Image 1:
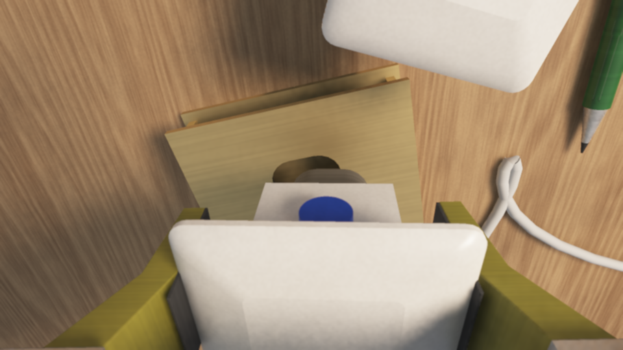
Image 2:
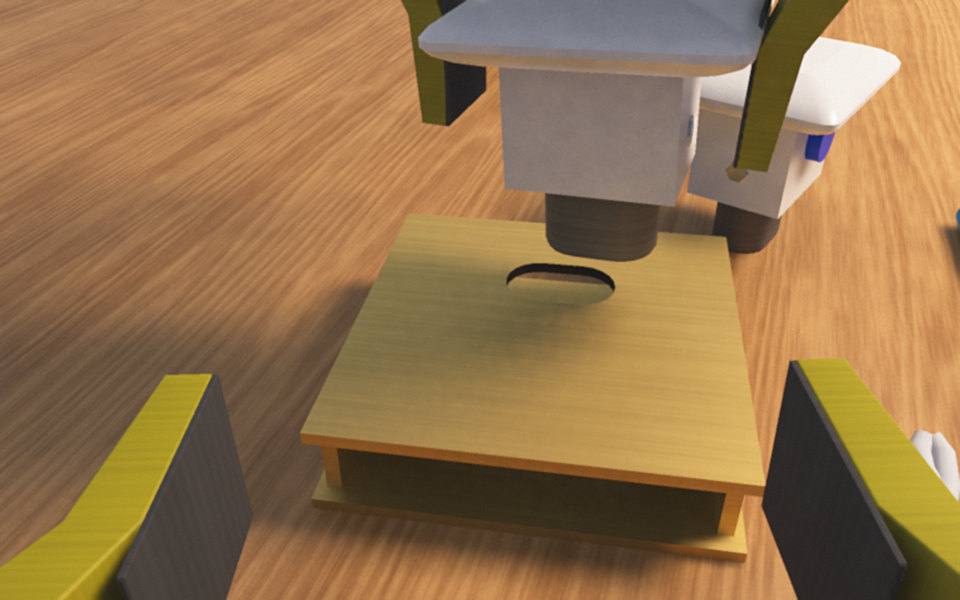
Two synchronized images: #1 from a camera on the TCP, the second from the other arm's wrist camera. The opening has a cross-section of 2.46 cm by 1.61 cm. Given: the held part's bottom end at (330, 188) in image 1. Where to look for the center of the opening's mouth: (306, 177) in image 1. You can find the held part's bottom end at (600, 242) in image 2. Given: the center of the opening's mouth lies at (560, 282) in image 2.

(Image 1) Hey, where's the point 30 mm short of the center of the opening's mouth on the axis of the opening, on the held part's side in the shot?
(305, 233)
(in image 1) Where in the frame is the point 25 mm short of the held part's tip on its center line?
(328, 240)
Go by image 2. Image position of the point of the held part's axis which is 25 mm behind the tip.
(602, 133)
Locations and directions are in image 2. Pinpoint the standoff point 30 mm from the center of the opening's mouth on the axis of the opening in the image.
(567, 160)
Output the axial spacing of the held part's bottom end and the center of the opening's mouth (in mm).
11
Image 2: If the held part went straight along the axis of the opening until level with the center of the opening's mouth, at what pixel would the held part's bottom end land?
(597, 284)
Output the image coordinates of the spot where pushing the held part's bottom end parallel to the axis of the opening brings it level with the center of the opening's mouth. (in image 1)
(329, 171)
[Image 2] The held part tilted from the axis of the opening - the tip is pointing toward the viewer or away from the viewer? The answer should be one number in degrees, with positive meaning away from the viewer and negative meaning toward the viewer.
-1
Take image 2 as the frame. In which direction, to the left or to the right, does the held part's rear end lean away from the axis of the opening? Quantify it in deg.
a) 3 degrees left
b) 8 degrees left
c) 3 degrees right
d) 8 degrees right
a
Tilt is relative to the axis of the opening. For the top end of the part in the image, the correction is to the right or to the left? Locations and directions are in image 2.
right
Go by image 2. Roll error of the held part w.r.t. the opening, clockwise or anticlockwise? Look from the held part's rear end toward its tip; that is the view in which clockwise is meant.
Clockwise
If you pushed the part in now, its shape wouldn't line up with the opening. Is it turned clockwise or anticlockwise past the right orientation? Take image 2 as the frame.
It's turned clockwise past it.
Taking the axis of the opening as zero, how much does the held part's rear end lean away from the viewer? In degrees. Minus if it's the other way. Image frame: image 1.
0
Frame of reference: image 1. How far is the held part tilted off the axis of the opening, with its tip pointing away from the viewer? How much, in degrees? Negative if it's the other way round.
0
